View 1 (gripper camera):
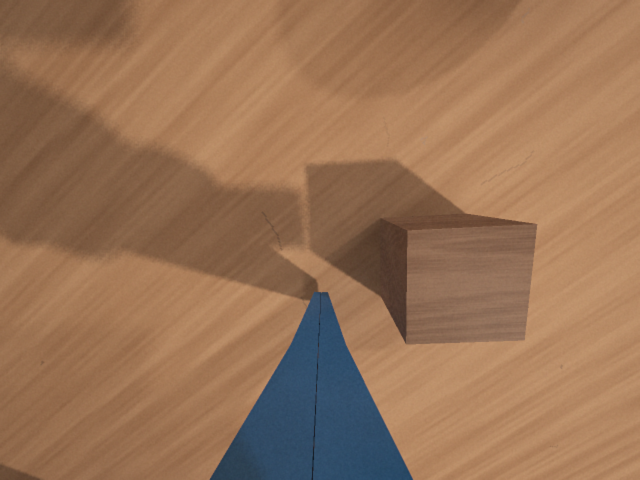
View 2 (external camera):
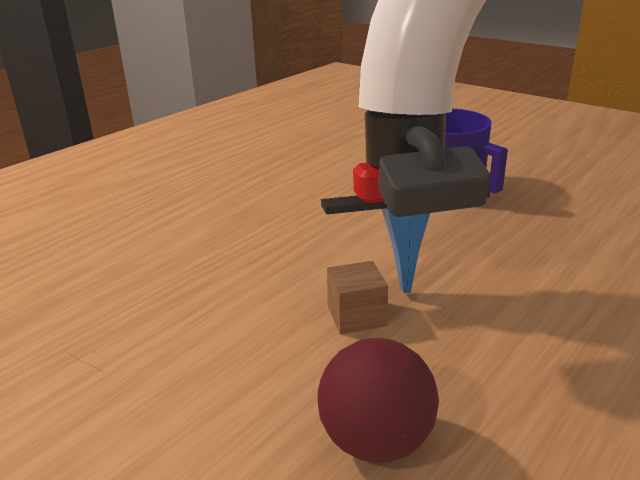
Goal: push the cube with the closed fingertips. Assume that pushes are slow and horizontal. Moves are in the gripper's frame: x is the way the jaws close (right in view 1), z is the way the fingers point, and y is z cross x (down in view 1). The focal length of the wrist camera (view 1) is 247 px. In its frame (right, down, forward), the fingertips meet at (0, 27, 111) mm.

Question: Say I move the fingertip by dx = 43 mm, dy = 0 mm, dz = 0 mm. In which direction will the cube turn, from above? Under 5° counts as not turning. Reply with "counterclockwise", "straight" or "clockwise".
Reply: counterclockwise

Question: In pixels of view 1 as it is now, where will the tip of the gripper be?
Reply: (417, 301)

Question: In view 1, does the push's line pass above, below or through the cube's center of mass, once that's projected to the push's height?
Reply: Below it
